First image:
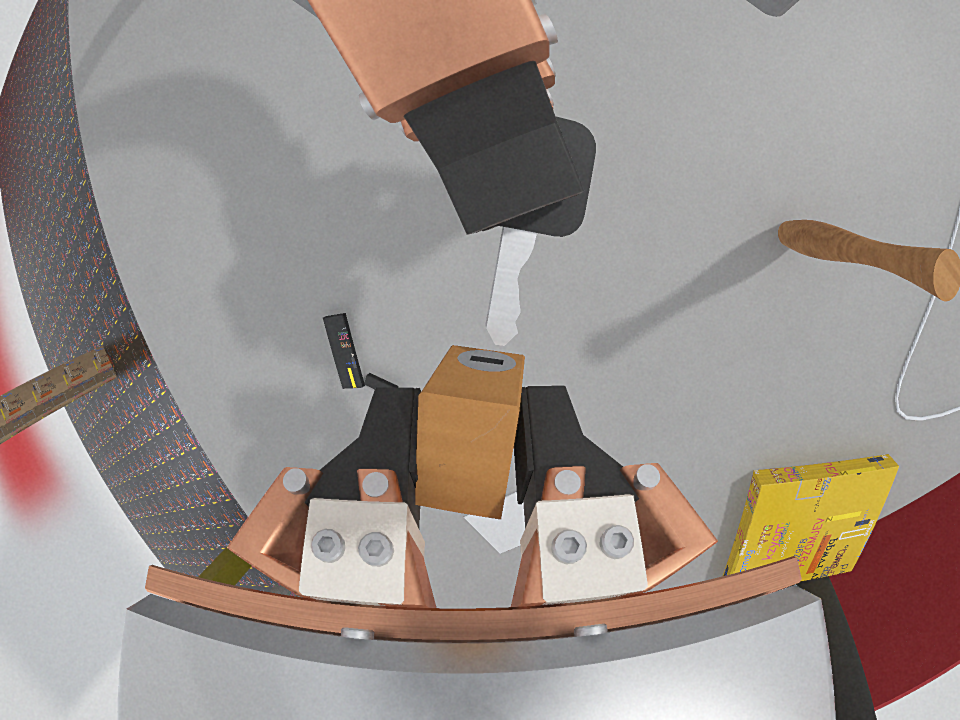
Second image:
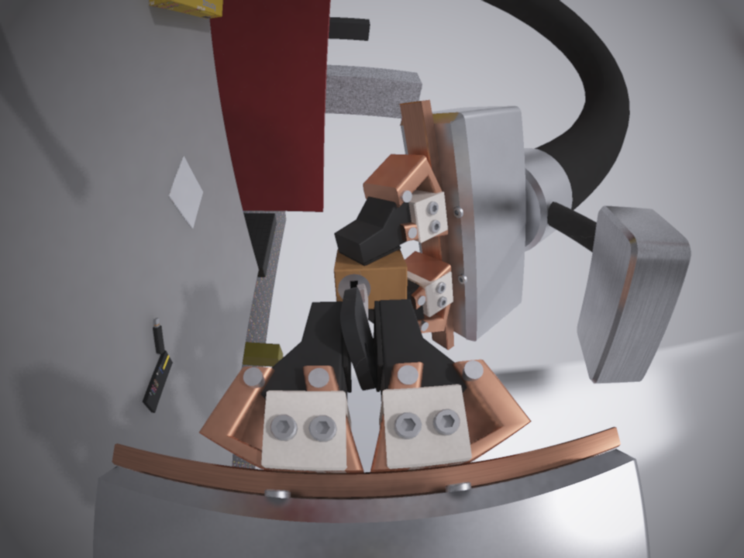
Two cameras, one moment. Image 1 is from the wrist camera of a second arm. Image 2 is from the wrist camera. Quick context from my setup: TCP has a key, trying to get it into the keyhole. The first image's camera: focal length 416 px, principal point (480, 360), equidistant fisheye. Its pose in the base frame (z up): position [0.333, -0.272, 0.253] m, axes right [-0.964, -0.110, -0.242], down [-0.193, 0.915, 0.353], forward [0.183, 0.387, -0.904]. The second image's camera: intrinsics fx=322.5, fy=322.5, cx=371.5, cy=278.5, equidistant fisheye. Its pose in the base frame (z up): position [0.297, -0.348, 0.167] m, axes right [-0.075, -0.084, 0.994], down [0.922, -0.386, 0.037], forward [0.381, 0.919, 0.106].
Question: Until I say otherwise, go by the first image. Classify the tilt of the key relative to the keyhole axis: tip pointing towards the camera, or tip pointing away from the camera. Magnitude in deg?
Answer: 2 deg towards

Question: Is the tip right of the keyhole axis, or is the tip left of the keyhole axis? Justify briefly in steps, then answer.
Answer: Tip at (499, 343), keyhole at (486, 360)
Gap along the axis ≈ 5.1 mm
Pushed straight in, it lands at (496, 367)
Its miss has a component of 10.0 px right
Scale that way ≈ 4.86 px/mm
Offset = 10.0 / 4.86 = 2.1 mm
Final answer: Right

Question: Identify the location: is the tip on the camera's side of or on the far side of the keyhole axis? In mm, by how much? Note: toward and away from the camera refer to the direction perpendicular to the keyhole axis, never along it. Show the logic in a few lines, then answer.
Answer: The first image: tip at (499, 343), keyhole at (486, 360)
The second image: tip at (362, 289), keyhole at (354, 289)
Let g be the gap along the axis, d the offset away from the first image's camera, and s the offset to the right in the first image
s ≈ 2.1 mm
In the first image it looks 3.6 mm out along the axis: 0.94 g + 0.35 d = 3.6
In the second image it looks 3.0 mm across the axis (right is positive): -0.99 d - 0.13 s = 3.0
Solving: g = 5.1 mm, d = -3.3 mm
Final answer: 3.3 mm to the camera's side

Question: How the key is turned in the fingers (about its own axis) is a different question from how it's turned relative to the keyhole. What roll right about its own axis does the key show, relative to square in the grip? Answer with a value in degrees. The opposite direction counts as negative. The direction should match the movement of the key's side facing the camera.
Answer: 13

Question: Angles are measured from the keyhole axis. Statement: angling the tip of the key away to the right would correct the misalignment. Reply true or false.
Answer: true

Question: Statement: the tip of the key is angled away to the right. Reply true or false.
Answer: false

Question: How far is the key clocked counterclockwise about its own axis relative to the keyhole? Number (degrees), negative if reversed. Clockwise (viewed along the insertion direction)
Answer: 12
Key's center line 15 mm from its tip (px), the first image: (512, 268)
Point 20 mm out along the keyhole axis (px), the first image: (497, 265)
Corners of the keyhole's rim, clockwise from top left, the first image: (471, 355), (503, 360), (502, 365), (469, 360)
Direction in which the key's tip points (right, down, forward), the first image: [-0.16, 0.93, 0.32]
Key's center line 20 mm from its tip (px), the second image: (361, 314)
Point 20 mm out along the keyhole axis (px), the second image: (354, 316)
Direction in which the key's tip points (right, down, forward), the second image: [-0.01, -0.35, 0.94]
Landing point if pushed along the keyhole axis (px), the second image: (362, 283)

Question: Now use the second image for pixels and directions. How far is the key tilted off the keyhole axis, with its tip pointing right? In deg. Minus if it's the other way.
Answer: 2

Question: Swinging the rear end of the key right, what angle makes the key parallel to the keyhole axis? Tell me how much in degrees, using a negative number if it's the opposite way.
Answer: 2

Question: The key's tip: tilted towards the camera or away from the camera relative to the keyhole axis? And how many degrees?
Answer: 3 deg away

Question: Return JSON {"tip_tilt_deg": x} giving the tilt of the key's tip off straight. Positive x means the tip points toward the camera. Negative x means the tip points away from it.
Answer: {"tip_tilt_deg": -3}
